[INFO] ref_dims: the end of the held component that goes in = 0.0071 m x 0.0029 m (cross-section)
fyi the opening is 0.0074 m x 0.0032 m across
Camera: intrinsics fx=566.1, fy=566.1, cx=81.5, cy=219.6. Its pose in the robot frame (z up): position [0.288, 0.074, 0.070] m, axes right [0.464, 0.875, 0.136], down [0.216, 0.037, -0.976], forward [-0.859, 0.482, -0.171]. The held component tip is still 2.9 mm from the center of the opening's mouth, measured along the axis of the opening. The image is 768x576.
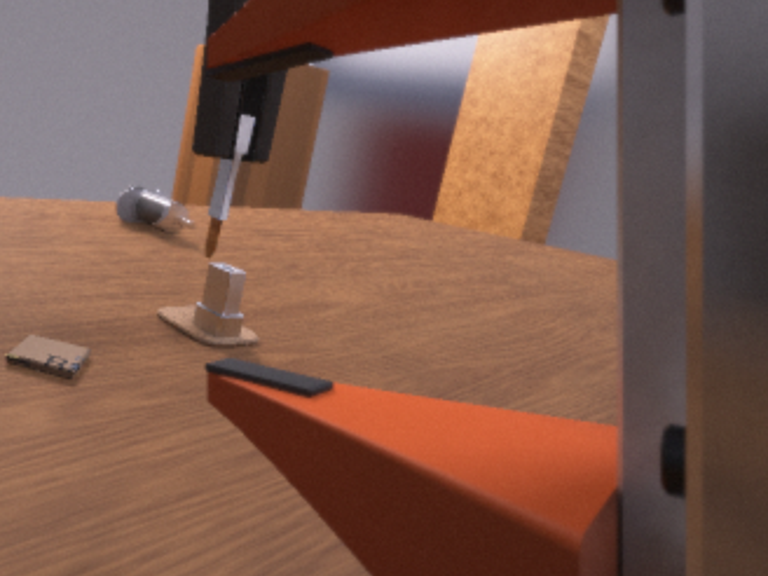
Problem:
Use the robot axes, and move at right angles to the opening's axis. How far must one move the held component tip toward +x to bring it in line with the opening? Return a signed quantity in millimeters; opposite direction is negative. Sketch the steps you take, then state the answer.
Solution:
Move to the right ≈ 7.3 mm, along [0.69, 0.73, 0.00]
Move away from the viewer ≈ 1.7 mm, along [-0.73, 0.69, 0.00]
x: 7.3 × 0.69 + 1.7 × -0.73 = 3.8 mm
Final answer: 3.8

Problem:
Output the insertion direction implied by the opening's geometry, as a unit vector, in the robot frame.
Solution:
[0.00, 0.00, -1.00]

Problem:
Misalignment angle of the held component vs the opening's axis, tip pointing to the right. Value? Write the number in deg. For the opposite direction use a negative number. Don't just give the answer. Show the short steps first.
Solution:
Tip at [208, 257]
30 mm back along its center line: [226, 175]
If it were straight, that would be at [222, 174]
The difference has a component of 3.8 px to the right
At about 2.93 px/mm, that's 3.8 / 2.93 = 1.3 mm
Its rear end leans asin(1.3 / 30) = 2° that way, so its tip points to the left
Final answer: -2

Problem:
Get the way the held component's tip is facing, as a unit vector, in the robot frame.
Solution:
[-0.02, -0.04, -1.00]

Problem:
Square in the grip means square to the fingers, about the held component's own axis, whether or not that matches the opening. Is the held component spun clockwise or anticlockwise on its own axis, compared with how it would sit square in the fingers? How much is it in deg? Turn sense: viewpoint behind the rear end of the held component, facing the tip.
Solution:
Can't tell exactly from this view: probably between 30° clockwise and 25° anticlockwise. A closer look or another angle would help.

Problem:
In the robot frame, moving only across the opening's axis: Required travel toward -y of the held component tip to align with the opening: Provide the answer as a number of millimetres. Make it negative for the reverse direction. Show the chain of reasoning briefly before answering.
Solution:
Move to the right ≈ 7.3 mm, along [0.69, 0.73, 0.00]
Move away from the viewer ≈ 1.7 mm, along [-0.73, 0.69, 0.00]
y: 7.3 × 0.73 + 1.7 × 0.69 = 6.5 mm
Final answer: -6.5

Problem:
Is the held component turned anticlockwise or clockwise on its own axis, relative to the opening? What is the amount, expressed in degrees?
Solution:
Can't tell exactly from this view: somewhere between 47° clockwise and 7° anticlockwise. A closer look or another angle would help.

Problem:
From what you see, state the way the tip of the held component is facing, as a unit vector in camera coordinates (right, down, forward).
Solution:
[-0.18, 0.97, 0.17]

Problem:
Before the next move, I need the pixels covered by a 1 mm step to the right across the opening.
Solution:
2.9

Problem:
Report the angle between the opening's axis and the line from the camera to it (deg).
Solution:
78°

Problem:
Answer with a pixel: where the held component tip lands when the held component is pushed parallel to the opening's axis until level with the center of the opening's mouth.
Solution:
[206, 264]
